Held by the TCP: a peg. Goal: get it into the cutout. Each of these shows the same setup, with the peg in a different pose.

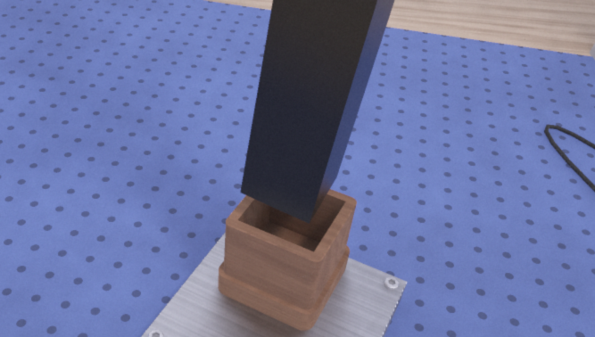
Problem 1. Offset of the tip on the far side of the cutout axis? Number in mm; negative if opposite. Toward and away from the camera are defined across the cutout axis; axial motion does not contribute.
0.7
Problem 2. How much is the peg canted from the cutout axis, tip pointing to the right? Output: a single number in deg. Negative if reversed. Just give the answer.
-4
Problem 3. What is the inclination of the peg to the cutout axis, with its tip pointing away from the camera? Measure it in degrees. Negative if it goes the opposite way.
4
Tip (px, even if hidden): (289, 185)
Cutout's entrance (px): (292, 210)
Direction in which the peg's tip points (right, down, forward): [-0.11, 0.66, 0.74]
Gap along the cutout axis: 11.5 mm

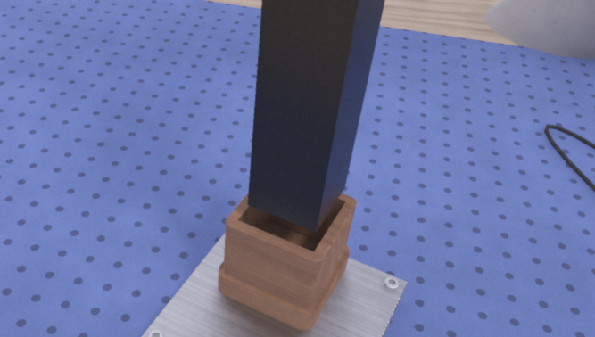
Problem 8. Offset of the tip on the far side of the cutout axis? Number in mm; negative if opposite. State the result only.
-0.3
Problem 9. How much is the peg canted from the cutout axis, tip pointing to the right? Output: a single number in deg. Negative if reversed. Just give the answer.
0
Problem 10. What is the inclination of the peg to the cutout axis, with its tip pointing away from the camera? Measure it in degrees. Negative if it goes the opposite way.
0
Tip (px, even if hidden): (296, 197)
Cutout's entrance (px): (292, 210)
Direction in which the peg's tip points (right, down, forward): [-0.04, 0.72, 0.70]
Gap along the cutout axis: 7.2 mm

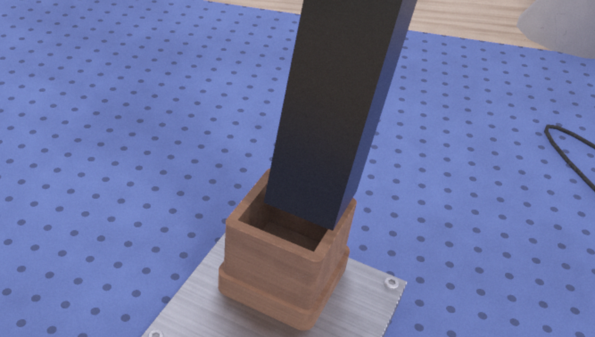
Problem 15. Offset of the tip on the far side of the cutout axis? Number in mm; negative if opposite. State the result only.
2.2
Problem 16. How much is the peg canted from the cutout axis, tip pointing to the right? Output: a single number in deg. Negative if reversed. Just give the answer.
-4
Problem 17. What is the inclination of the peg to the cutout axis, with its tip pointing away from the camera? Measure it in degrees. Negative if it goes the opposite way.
-4
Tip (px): (311, 197)
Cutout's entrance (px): (292, 210)
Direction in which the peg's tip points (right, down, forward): [-0.12, 0.75, 0.65]
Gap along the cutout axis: 5.9 mm

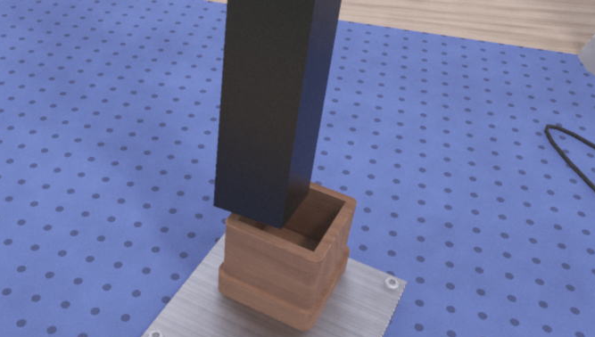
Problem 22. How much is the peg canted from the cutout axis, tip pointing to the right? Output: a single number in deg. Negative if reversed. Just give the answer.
-1
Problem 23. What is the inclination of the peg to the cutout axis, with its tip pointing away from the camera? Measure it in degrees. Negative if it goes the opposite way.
-9
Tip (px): (261, 200)
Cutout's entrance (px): (292, 210)
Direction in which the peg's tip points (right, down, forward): [-0.07, 0.81, 0.58]
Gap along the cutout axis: 3.1 mm

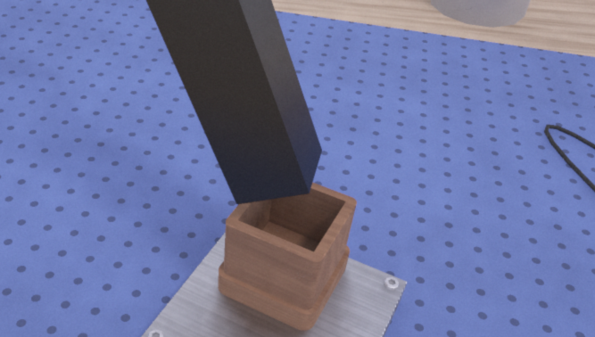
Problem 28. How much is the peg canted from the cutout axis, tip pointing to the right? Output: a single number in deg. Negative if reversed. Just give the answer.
24
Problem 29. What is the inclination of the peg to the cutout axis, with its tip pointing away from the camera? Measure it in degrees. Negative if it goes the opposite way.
-7
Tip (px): (280, 177)
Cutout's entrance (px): (292, 210)
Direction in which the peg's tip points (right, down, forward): [0.35, 0.78, 0.51]
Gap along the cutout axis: 16.0 mm

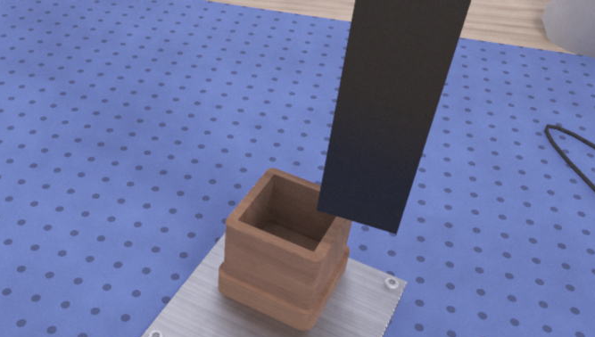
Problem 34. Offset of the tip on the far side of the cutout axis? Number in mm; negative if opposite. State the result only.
-7.0
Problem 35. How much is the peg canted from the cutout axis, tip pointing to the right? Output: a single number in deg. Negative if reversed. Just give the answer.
0
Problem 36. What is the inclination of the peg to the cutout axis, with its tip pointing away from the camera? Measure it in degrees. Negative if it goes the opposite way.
0
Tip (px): (365, 198)
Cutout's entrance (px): (292, 210)
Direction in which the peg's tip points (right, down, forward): [-0.04, 0.72, 0.69]
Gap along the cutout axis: 19.1 mm

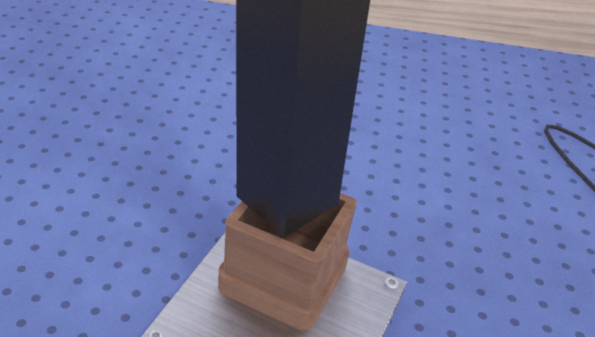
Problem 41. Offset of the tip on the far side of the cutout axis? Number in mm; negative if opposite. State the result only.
0.9
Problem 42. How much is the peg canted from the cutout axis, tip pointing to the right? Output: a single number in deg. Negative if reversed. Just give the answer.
3
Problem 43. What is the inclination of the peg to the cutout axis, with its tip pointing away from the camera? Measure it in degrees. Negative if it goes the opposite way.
1
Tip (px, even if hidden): (287, 201)
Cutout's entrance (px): (292, 210)
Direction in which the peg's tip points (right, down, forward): [0.00, 0.71, 0.70]
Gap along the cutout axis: 3.5 mm

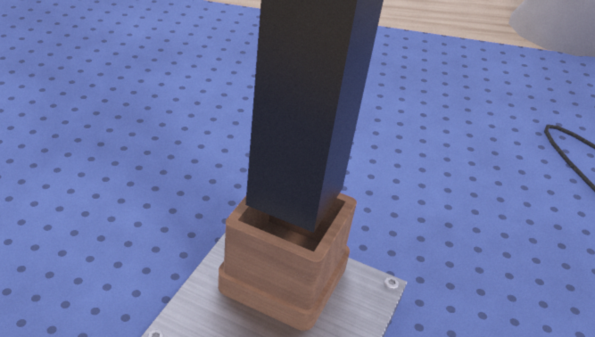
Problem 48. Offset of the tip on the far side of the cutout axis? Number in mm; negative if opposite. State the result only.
0.0
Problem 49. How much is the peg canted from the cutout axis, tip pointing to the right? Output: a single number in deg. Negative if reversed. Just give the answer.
0
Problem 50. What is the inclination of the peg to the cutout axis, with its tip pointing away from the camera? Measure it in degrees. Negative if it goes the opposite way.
0
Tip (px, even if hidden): (294, 197)
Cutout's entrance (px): (292, 210)
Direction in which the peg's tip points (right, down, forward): [-0.04, 0.72, 0.69]
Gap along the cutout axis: 6.7 mm
